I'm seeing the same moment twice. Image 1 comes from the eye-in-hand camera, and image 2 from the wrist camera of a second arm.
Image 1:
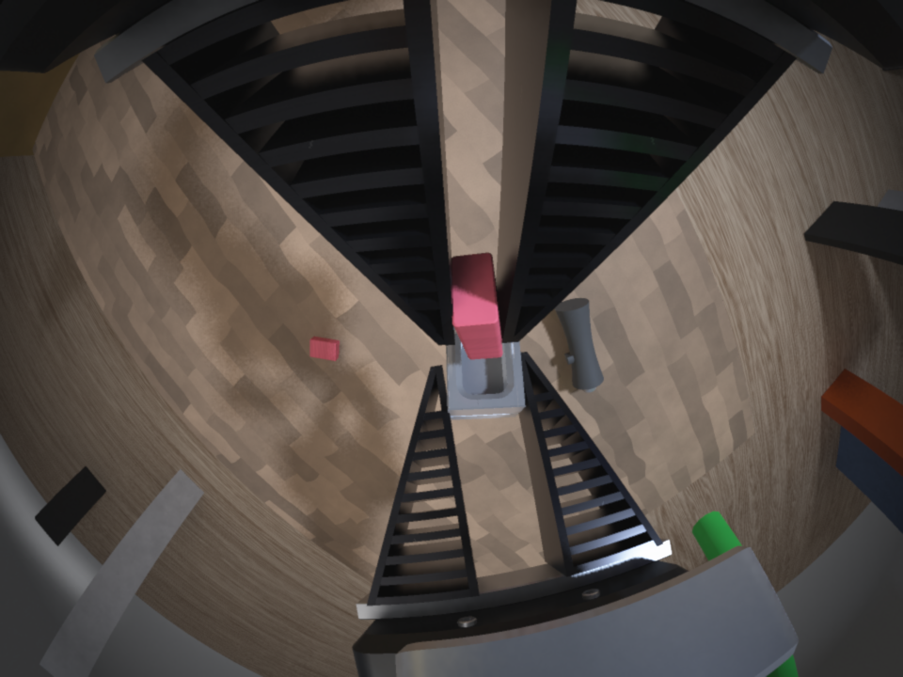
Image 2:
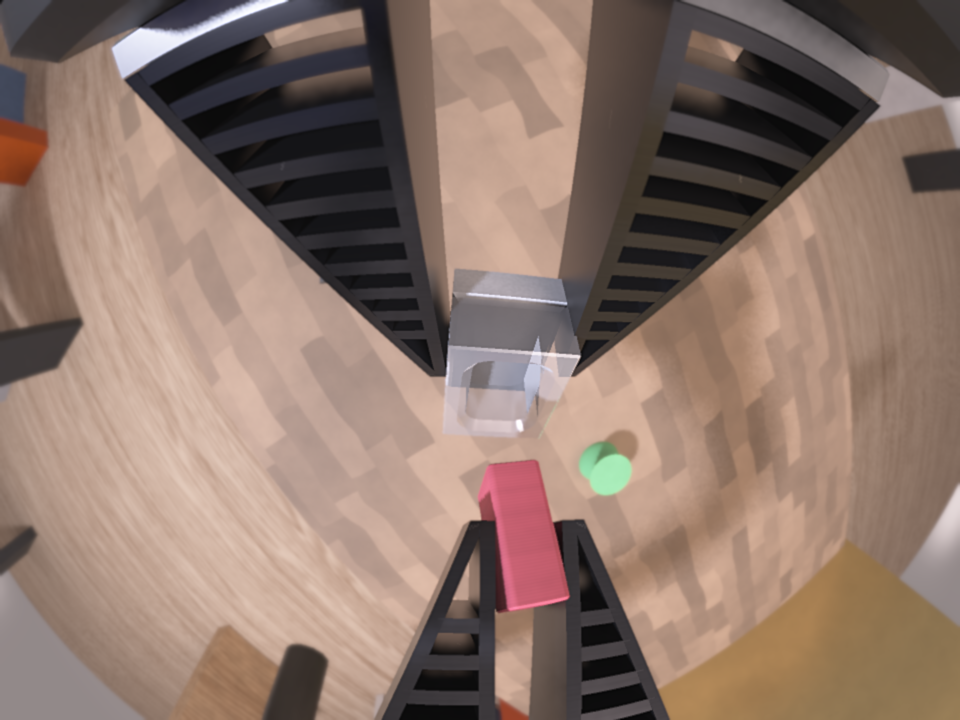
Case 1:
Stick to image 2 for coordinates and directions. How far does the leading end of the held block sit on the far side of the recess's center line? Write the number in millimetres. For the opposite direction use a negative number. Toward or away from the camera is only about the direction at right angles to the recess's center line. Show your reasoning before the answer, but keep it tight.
Image 2: leading end at (505, 479), recess at (502, 401)
Image 1: leading end at (483, 329), recess at (483, 359)
Let g be the gap along the axis, d the offset away from image 2's camera, and s the offset to the right in image 2
s ≈ -0.1 mm
In image 2 it looks 15.0 mm out along the axis: 0.84 g + 0.55 d = 15.0
In image 1 it looks 8.1 mm out along the axis: 0.3 g + 0.88 d - 0.37 s = 8.1
Solving: g = 15.3 mm, d = 4.0 mm
Answer: 4.0
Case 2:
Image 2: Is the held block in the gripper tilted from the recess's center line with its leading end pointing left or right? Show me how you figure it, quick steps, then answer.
Leading end at (505, 479)
20 mm back along its center line: (524, 580)
If it were straight, that would be at (509, 582)
The difference has a component of 15.6 px right
At about 5.75 px/mm, that's 15.6 / 5.75 = 2.7 mm
Its rear end leans asin(2.7 / 20) = 8° that way, so its leading end points left
Answer: left
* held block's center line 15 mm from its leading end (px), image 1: (478, 306)
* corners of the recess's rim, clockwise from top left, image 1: (460, 327), (503, 326), (508, 391), (462, 393)
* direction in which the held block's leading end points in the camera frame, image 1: [0.16, 0.31, 0.94]
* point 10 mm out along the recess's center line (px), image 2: (504, 445)
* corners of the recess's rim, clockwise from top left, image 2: (473, 366), (549, 371), (524, 428), (464, 426)
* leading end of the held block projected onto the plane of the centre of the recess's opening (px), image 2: (502, 411)
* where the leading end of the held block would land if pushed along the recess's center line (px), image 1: (481, 347)
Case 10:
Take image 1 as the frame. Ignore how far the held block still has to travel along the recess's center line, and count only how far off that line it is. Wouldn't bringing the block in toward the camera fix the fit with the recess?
Yes
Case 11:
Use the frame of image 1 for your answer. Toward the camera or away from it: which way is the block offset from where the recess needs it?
Away
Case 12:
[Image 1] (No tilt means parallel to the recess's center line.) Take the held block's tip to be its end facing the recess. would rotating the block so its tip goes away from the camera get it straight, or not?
no
